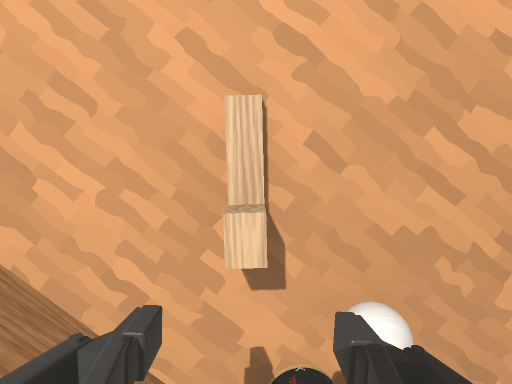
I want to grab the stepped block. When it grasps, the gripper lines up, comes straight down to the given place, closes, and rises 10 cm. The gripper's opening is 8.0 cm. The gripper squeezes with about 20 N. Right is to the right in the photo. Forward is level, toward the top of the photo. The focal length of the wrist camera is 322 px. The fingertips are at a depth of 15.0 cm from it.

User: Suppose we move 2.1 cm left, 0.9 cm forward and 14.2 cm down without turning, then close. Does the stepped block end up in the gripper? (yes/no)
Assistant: yes

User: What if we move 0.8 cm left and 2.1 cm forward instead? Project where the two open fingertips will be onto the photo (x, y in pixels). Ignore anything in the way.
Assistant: (144, 282) and (318, 289)

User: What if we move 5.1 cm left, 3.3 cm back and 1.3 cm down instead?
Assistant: (72, 372) and (227, 378)

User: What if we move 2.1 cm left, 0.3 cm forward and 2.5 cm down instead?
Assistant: (135, 295) and (283, 301)

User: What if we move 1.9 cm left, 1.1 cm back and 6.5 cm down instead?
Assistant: (162, 291) and (280, 295)
